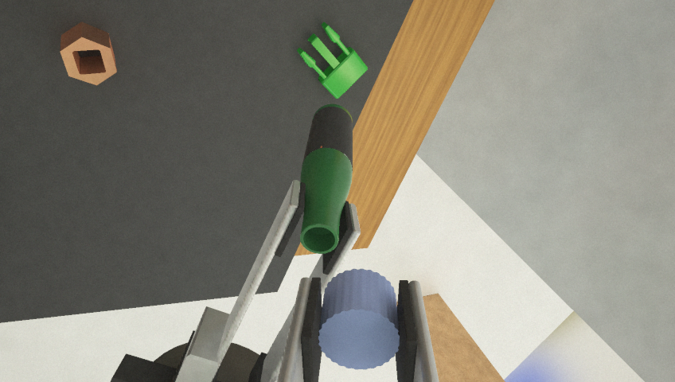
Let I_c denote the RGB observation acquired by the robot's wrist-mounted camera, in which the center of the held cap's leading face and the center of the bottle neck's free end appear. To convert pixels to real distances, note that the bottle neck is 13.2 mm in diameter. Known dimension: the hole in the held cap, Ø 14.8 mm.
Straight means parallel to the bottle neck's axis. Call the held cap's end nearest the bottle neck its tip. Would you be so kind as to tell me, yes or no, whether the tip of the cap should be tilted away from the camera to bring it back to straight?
No
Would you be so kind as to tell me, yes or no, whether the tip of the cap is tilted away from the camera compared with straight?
Yes
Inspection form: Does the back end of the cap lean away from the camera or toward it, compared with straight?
The back end leans 7° toward the camera.
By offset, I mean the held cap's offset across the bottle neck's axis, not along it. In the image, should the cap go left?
Yes
